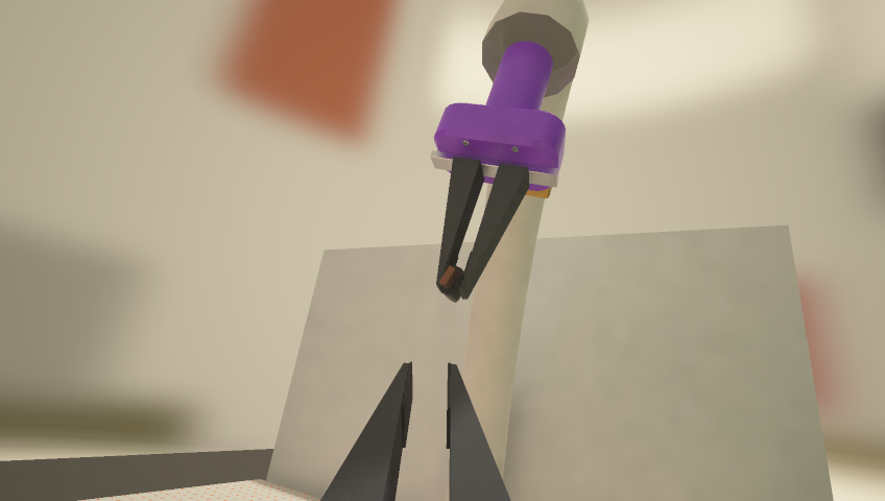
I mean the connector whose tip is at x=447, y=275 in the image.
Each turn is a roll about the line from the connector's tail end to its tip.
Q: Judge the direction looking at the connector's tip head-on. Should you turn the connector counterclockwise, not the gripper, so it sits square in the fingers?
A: Yes

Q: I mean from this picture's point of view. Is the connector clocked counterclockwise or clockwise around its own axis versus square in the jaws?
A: Clockwise

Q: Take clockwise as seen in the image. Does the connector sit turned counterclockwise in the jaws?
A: No

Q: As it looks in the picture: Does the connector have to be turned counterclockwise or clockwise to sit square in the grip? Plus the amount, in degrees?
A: Counterclockwise, 15°
